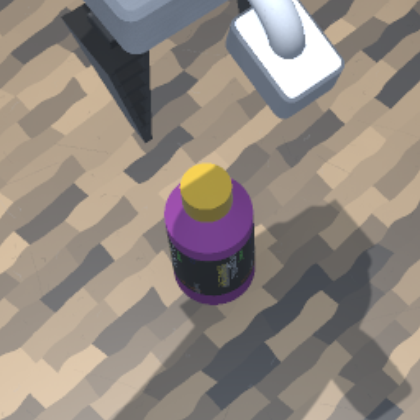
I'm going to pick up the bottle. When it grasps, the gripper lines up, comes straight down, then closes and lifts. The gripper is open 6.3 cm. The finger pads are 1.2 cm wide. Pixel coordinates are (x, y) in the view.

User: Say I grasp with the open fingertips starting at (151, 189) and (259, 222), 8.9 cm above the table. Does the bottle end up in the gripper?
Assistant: Yes
